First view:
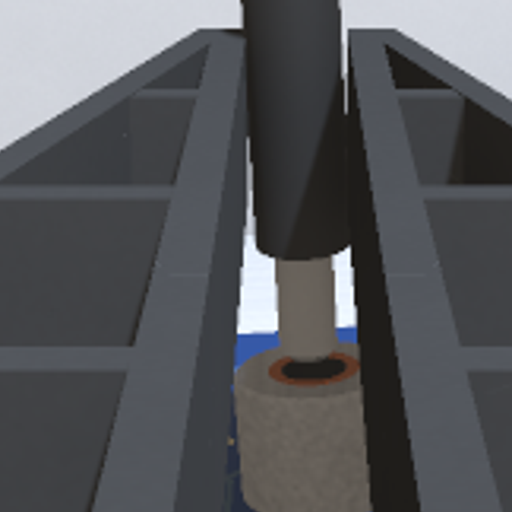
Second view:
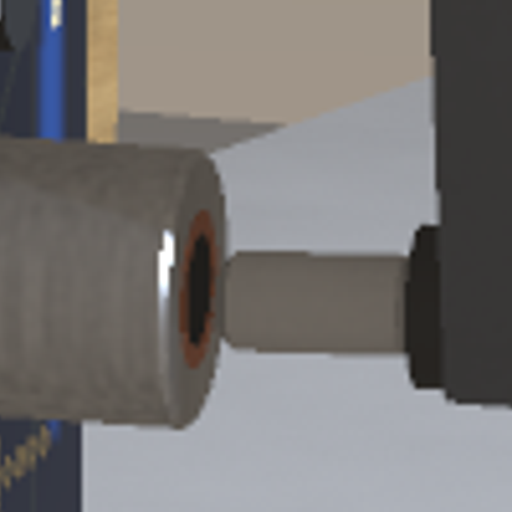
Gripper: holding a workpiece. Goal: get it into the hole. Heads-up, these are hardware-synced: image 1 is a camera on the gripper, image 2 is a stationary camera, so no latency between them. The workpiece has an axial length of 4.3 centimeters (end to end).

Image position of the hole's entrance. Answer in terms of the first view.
(313, 368)

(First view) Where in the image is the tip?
(308, 354)

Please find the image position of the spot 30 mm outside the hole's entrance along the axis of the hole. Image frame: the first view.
(291, 55)

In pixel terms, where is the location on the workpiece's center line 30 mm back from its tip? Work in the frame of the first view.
(292, 43)

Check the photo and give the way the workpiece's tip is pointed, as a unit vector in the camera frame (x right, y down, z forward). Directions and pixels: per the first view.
[0.05, 0.96, 0.29]

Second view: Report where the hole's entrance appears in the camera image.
(198, 289)

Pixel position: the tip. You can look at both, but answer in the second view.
(222, 300)

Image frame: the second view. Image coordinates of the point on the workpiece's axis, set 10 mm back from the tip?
(401, 305)

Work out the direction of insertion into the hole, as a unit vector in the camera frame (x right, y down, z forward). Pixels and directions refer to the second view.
[-0.98, -0.08, 0.19]

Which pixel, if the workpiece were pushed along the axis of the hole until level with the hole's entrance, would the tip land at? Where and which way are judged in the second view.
(199, 298)

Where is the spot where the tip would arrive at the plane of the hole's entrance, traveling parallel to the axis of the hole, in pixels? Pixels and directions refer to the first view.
(309, 366)

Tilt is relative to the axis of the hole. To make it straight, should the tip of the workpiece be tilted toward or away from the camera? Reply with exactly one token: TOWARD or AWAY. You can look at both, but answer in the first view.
TOWARD

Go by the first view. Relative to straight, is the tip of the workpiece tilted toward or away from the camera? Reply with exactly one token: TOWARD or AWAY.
AWAY

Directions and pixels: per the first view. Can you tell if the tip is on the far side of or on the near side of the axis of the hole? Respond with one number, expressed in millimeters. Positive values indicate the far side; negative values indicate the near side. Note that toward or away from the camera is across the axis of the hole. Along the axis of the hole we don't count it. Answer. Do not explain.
0.6

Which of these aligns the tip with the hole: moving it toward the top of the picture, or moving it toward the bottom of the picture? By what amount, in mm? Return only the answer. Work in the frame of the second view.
Up, 0.5 mm
